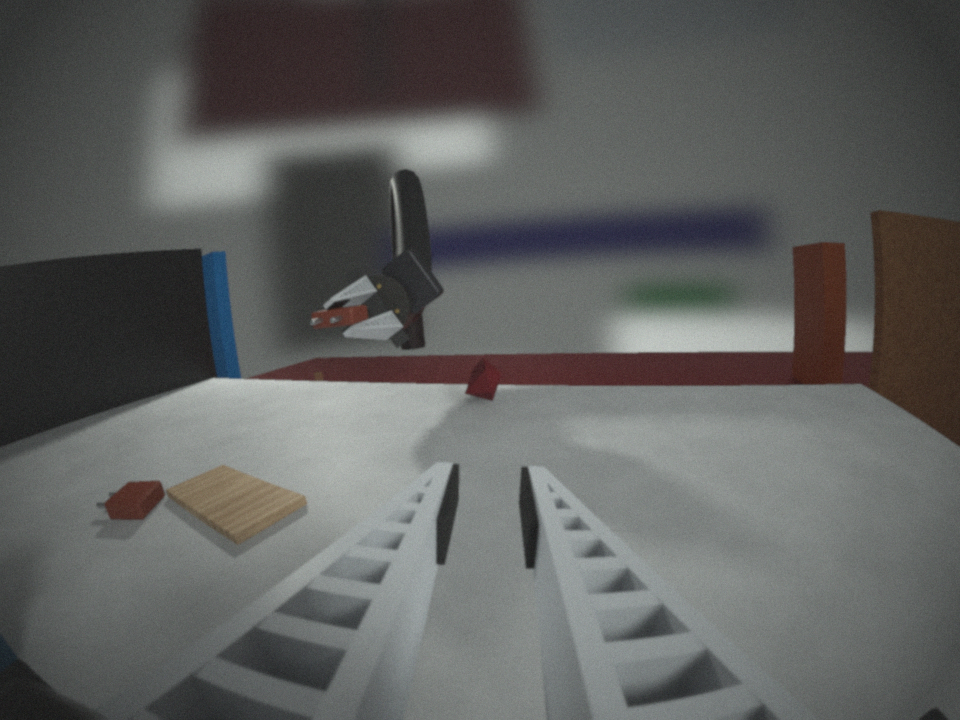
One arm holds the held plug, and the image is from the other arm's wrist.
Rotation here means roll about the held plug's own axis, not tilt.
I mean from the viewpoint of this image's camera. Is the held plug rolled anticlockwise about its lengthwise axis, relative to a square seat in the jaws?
No

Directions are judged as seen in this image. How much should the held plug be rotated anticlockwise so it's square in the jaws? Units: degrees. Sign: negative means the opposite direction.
31

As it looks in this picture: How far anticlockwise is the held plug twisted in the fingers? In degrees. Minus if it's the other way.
-31
